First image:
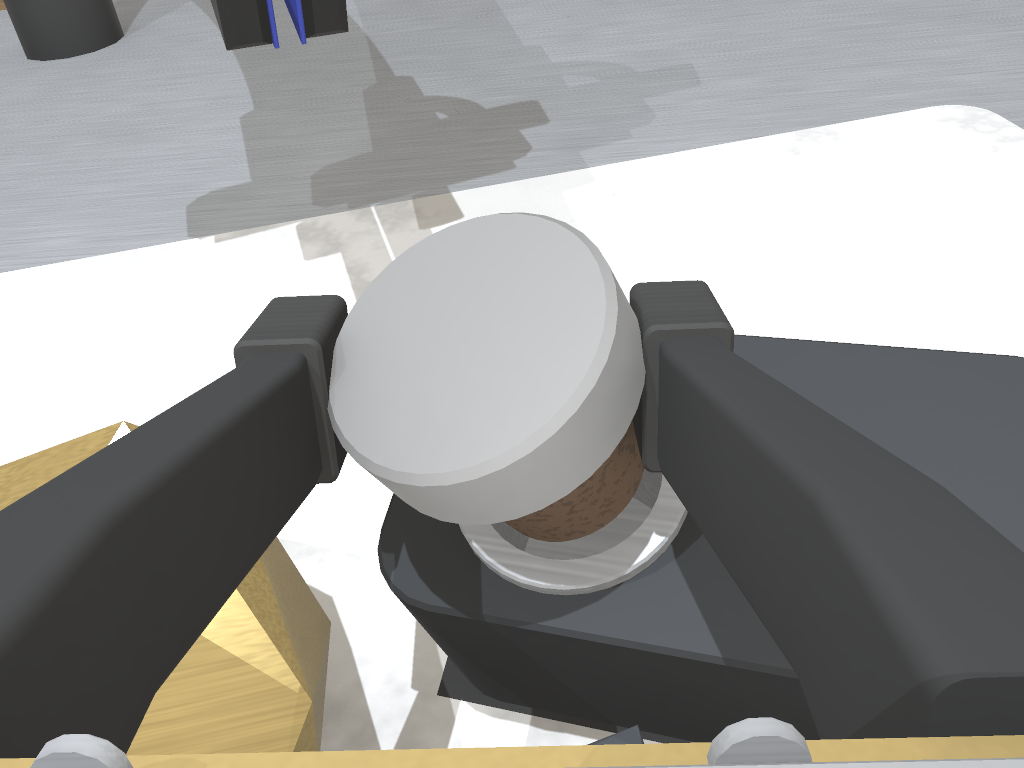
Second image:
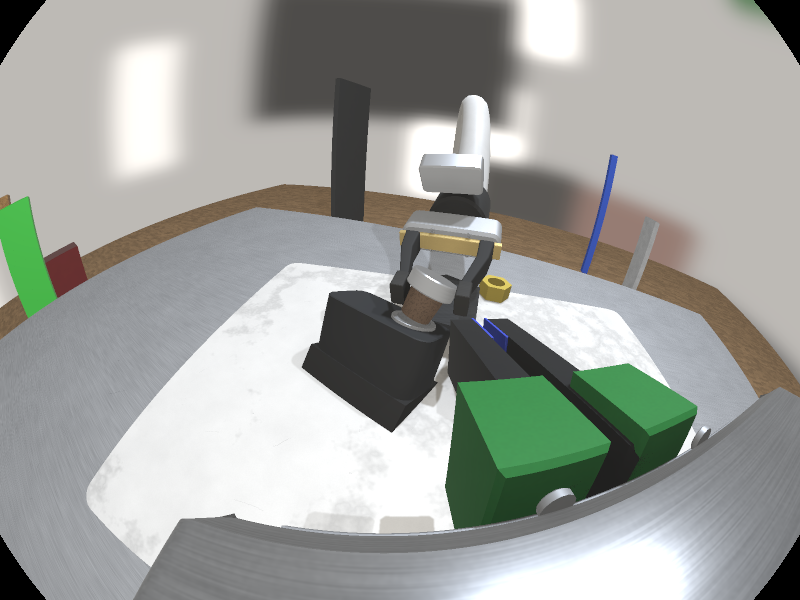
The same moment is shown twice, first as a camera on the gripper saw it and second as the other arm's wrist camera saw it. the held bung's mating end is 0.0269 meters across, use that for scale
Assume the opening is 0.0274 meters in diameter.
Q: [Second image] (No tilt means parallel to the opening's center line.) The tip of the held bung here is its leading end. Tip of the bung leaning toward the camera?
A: No
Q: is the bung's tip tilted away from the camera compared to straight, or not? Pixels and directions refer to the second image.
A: yes
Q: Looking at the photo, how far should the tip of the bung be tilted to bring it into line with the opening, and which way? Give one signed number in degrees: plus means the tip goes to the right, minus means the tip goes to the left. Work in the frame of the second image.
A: 12°
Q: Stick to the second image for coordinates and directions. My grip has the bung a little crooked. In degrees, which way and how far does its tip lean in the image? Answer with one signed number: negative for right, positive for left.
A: 12°
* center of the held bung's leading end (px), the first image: x=566, y=464
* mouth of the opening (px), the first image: x=568, y=472
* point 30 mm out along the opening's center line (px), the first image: x=529, y=356
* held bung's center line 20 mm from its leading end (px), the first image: x=510, y=396
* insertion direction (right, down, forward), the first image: [0.21, 0.54, 0.81]
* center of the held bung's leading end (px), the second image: x=415, y=315
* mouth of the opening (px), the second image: x=414, y=319
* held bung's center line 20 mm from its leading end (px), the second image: x=427, y=293
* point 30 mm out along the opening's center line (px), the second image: x=425, y=282
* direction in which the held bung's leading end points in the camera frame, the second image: [-0.45, 0.85, 0.27]
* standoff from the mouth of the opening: 2.5 mm
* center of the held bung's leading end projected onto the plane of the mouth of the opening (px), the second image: x=414, y=319
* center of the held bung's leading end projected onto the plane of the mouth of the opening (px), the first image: x=568, y=472
